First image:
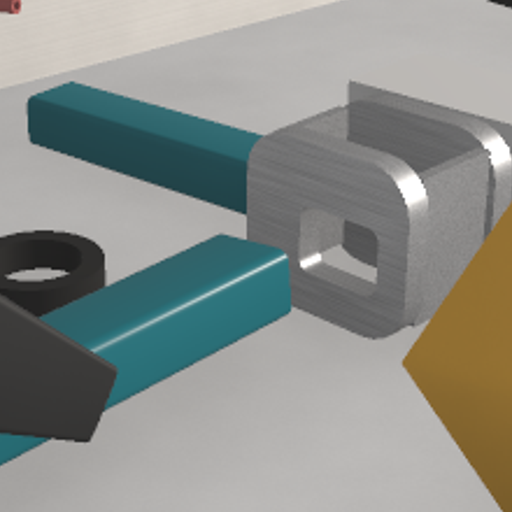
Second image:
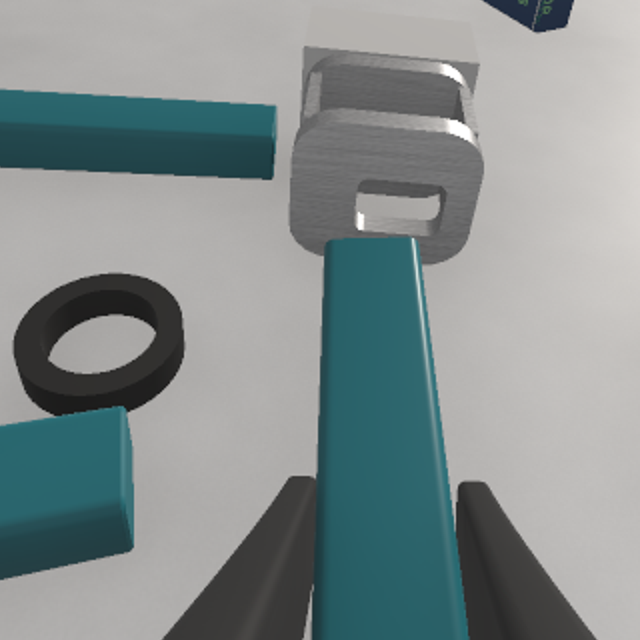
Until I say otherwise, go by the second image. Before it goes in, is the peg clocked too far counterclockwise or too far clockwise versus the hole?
counterclockwise

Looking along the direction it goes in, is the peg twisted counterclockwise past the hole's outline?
Yes.

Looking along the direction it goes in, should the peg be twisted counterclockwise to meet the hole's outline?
No.

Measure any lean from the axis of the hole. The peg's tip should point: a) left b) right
b

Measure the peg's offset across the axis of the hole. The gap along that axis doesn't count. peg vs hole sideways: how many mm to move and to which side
7 mm, right

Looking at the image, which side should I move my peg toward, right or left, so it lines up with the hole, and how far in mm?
Right, 7 mm
